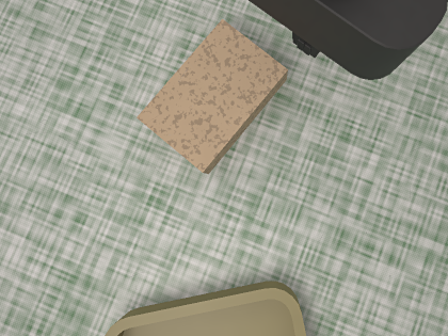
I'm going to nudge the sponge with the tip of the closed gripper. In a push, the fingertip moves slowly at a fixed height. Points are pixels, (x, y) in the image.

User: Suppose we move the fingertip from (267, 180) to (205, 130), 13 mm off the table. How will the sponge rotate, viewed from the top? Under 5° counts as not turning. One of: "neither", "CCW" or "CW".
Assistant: CW
